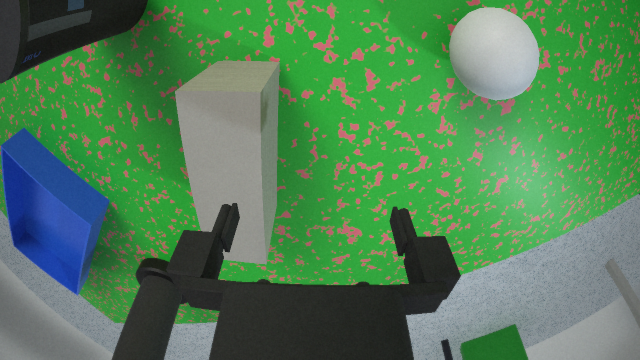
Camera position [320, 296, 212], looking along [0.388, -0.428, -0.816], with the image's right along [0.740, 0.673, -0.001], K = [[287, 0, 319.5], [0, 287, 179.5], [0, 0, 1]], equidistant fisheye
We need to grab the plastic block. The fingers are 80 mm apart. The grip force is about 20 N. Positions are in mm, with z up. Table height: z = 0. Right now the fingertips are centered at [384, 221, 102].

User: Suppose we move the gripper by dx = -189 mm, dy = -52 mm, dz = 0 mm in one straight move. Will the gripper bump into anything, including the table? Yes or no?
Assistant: No
